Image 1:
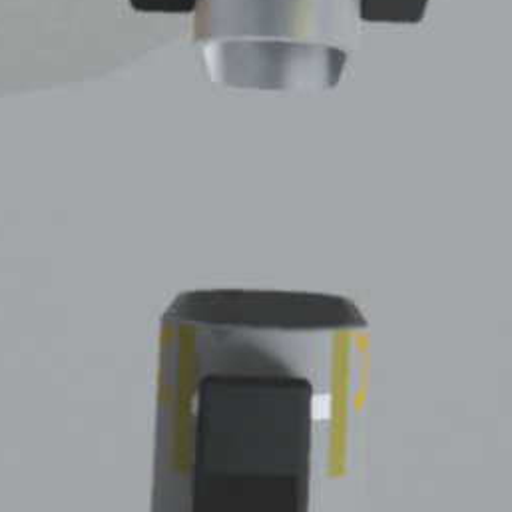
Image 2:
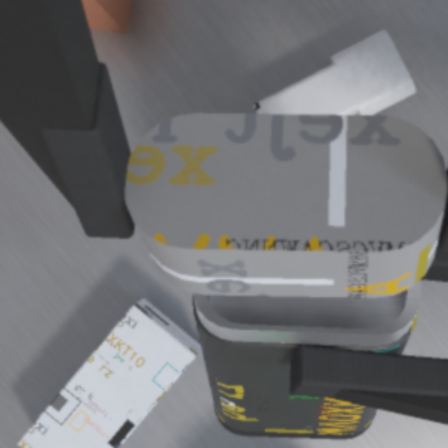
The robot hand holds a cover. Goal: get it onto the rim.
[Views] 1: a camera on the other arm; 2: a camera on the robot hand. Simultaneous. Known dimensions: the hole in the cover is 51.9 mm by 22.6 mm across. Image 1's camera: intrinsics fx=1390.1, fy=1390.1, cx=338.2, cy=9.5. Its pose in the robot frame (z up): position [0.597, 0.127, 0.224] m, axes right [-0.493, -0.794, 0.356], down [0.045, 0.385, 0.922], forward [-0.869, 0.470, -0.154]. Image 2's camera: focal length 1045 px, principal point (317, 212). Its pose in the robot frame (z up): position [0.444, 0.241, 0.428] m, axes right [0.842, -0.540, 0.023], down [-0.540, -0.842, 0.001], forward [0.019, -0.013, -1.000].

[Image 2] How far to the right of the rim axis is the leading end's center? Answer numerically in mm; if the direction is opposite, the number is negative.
-4

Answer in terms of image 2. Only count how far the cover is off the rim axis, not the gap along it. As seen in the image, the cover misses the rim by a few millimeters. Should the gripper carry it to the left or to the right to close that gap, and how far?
To the right, 4 mm

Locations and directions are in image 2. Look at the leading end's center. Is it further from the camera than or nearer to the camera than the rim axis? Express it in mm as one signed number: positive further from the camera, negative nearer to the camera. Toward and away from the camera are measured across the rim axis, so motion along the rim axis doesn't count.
0

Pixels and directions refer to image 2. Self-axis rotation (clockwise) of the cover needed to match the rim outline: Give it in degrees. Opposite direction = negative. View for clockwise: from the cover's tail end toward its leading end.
0

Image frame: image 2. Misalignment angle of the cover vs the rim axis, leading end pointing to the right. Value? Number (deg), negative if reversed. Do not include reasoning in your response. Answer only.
+4
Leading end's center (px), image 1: (265, 306)
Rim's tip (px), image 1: (274, 68)
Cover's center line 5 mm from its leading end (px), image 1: (263, 344)
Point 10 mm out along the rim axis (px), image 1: (271, 141)
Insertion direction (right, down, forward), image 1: [0.04, -0.98, 0.19]
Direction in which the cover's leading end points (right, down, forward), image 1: [0.04, -0.99, 0.12]
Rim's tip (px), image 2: (307, 286)
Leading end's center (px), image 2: (292, 233)
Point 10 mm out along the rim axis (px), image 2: (308, 271)
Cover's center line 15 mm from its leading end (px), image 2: (288, 202)
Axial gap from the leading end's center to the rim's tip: 32 mm
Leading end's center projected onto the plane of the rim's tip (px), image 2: (289, 286)
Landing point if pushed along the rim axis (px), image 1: (275, 72)
